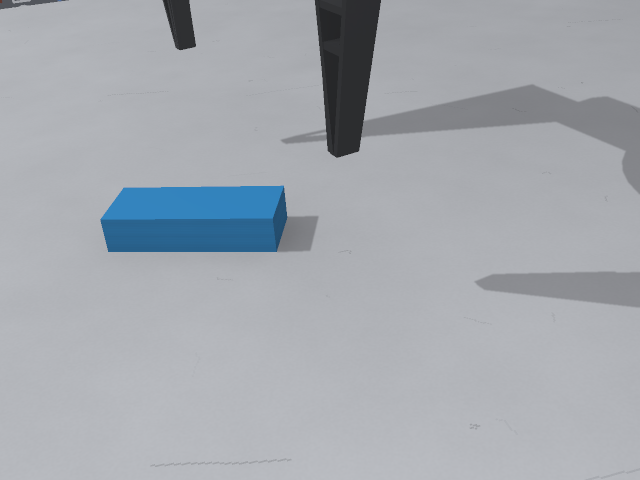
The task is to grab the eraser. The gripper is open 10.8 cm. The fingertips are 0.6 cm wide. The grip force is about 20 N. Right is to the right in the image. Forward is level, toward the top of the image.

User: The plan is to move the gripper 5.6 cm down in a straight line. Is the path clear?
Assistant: No.
